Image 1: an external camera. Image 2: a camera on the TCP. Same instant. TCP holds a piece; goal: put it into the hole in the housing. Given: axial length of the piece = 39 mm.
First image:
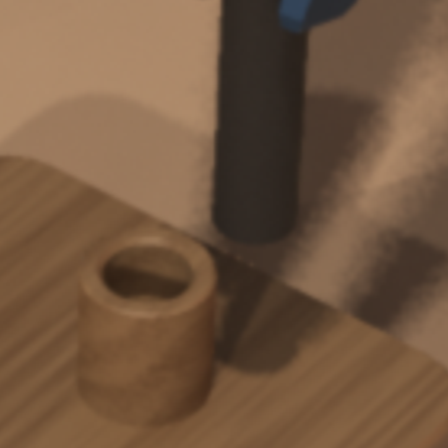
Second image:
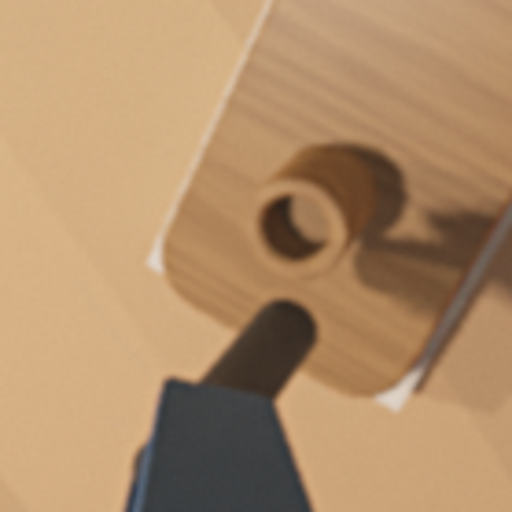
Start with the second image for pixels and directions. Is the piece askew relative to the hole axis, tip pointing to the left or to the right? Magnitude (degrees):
right, 1°

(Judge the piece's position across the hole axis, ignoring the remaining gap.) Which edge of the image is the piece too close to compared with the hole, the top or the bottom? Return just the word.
bottom

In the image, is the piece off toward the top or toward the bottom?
Bottom
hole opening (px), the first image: [147, 269]
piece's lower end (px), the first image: [254, 217]
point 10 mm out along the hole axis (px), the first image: [149, 198]
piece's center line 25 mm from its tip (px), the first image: [264, 32]
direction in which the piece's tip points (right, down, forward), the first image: [-0.02, 0.72, 0.69]
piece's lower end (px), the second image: [286, 329]
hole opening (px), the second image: [294, 230]
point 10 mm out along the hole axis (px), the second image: [270, 256]
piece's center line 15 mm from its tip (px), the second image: [247, 378]
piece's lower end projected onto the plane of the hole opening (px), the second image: [304, 304]
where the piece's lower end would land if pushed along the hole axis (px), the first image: [251, 275]

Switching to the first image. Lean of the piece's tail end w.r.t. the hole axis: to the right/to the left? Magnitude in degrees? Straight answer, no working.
0°
